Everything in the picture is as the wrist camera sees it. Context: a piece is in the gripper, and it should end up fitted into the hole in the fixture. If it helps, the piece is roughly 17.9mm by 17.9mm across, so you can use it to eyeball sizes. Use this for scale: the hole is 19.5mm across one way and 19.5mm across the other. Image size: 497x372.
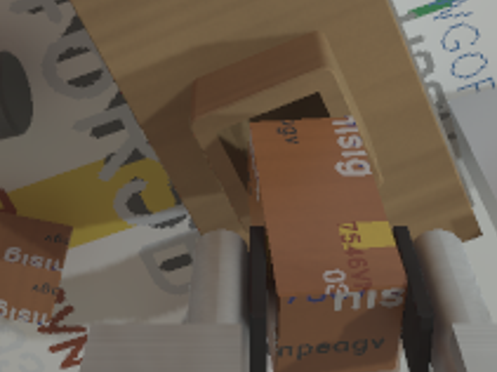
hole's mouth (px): (288, 155)
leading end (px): (299, 158)
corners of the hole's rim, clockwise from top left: (215, 131), (318, 91), (358, 178), (259, 215)
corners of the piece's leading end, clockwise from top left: (249, 121), (353, 115), (346, 193), (248, 199)
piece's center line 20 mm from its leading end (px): (319, 244)
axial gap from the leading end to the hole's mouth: 2.0 mm
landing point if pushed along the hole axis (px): (298, 152)

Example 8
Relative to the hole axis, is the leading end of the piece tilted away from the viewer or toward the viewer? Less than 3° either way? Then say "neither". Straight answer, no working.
toward

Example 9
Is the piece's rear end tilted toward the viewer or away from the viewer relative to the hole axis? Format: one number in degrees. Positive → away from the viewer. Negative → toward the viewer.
9

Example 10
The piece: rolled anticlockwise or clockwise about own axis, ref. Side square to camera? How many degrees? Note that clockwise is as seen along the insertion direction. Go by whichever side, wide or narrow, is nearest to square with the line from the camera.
12° clockwise

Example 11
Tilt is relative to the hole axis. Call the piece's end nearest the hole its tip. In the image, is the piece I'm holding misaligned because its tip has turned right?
No

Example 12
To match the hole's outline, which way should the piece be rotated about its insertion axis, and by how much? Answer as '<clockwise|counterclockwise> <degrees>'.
counterclockwise 24
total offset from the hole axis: 1.9 mm
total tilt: 9°
